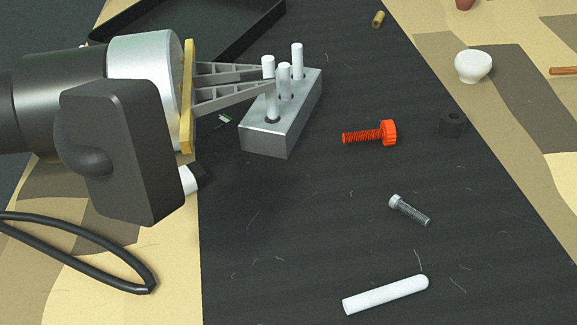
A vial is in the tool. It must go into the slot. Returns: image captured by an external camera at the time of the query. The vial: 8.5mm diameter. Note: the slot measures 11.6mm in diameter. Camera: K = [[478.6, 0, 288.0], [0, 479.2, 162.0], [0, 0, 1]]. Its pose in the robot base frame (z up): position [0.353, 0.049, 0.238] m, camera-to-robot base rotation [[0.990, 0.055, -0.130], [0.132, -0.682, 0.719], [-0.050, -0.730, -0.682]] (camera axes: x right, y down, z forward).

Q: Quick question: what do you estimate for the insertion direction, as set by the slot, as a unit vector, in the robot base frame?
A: [0.00, 0.00, -1.00]
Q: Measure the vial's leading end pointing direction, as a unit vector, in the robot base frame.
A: [0.00, 0.00, -1.00]
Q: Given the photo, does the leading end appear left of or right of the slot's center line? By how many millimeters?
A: Right, 0.6 mm
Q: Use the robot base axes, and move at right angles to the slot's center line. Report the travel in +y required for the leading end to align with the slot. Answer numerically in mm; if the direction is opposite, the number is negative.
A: 1.2
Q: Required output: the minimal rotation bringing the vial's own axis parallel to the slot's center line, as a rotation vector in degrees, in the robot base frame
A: [0, 0, 0]
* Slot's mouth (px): [272, 118]
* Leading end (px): [273, 118]
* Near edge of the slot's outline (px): [272, 123]
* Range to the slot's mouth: 35.1 cm
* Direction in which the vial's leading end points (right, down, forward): [0.05, 0.73, 0.68]
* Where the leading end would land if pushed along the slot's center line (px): [273, 119]
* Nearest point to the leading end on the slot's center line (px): [272, 117]
